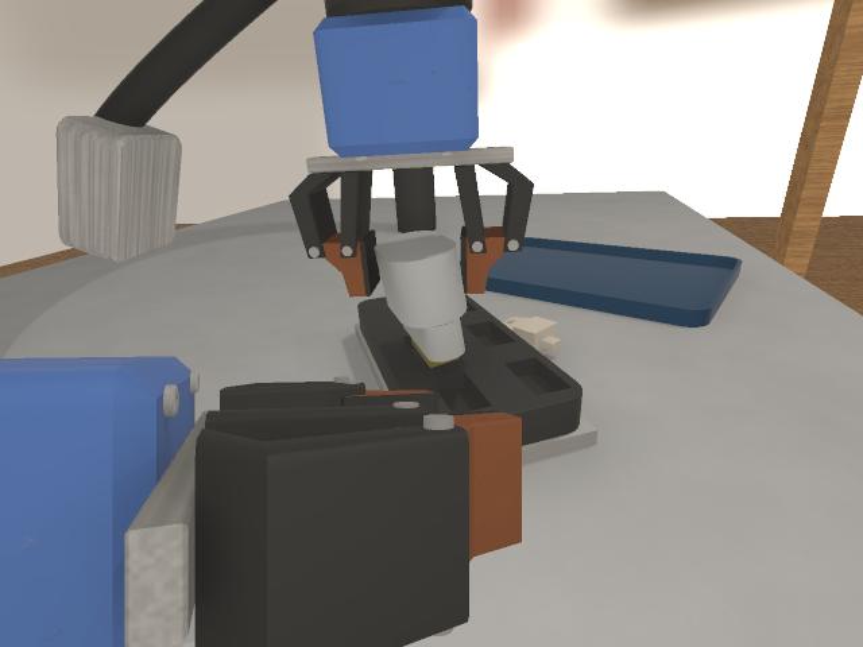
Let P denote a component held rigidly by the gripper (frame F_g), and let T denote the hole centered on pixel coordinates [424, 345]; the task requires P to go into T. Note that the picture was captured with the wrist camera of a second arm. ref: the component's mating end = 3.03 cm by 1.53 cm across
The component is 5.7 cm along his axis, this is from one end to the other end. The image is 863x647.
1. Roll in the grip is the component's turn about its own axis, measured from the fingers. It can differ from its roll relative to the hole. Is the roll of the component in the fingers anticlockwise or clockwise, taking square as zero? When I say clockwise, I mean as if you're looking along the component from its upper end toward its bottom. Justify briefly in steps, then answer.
Across its bottom, its midline runs from x=421, y=356 to x=448, y=347
Square in the fingers, that would run from x=421, y=353 to x=448, y=350
So it's rolled about 24° anticlockwise
So: Anticlockwise

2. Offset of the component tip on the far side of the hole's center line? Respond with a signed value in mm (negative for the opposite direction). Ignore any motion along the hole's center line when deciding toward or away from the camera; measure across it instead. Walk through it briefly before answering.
Bottom at x=434, y=352, hole at x=424, y=345
Gap along the axis ≈ 3.7 mm
Pushed straight in, it lands at x=435, y=358
Its miss has a component of 13.9 px nearer to the camera
Scale that way ≈ 0.82 px/mm
Offset = 13.9 / 0.82 = 17.0 mm
So: -17.0

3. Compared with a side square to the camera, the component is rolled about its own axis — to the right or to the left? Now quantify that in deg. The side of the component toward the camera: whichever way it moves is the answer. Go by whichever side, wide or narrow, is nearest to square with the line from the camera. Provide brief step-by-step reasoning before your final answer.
Across its bottom, its midline runs from x=421, y=356 to x=448, y=347
Square to the camera, that would run from x=421, y=354 to x=448, y=349
So it's rolled about 13° to the right
So: Right, 13 deg

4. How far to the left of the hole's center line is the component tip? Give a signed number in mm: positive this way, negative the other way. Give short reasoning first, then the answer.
Bottom at x=434, y=352, hole at x=424, y=345
Gap along the axis ≈ 3.7 mm
Pushed straight in, it lands at x=435, y=358
Its miss has a component of 10.0 px to the right
Scale that way ≈ 1.88 px/mm
Offset = 10.0 / 1.88 = 5.3 mm
So: -5.3
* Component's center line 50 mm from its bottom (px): x=415, y=258
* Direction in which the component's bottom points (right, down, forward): [0.19, 0.88, 0.43]
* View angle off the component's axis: 63 deg
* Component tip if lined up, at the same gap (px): x=424, y=339
